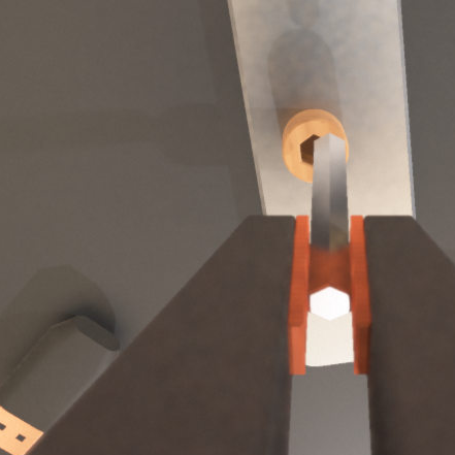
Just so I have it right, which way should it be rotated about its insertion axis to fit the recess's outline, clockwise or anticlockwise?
Anticlockwise
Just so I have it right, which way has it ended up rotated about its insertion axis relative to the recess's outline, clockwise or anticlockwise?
Clockwise
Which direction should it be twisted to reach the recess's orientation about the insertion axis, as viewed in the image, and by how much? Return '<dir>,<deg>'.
counterclockwise,6.2
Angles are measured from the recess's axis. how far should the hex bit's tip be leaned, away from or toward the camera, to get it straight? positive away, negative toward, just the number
+11.2°
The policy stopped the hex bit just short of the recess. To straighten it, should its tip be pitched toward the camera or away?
Its tip should be pitched away from the camera.
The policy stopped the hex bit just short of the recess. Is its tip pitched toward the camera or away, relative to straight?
Its tip is pitched toward the camera.
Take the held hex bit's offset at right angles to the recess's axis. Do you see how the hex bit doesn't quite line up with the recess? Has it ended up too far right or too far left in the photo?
It's ended up too far right.
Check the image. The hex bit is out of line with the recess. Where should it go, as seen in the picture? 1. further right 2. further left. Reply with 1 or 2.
2
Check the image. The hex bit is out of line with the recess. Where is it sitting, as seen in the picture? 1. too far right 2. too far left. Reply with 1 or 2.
1
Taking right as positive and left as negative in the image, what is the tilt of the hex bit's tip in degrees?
5.6°
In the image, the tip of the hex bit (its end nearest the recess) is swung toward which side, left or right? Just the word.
right
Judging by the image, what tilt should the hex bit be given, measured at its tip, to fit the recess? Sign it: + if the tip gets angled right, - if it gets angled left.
-5.6°
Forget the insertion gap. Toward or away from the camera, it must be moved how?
Away from the camera
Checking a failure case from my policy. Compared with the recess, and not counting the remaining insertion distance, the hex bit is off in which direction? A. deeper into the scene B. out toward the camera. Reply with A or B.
B
